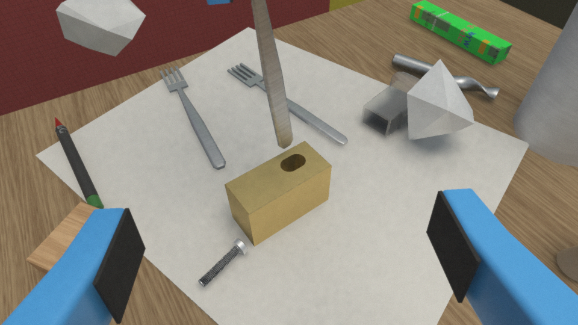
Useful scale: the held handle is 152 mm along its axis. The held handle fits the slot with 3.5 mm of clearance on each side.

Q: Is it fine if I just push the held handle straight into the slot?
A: No. Swing the held handle's rear end 6° to the right and 4° away from the viewer, pivoting on its lower end. Shift the held handle 4.1 mm to the right and 4.7 mm toward the viewer. Then slide it straight in.
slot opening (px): [293, 162]
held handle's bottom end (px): [286, 145]
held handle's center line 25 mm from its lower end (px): [281, 118]
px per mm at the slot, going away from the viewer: 1.1
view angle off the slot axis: 41°
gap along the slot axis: 11.7 mm
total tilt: 7°
